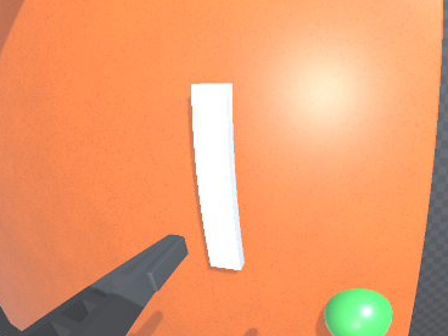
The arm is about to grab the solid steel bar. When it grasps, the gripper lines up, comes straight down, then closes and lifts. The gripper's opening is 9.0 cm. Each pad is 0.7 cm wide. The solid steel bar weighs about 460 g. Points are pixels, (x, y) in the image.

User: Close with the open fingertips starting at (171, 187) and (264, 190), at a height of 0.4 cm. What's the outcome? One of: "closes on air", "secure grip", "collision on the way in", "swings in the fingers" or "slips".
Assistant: secure grip
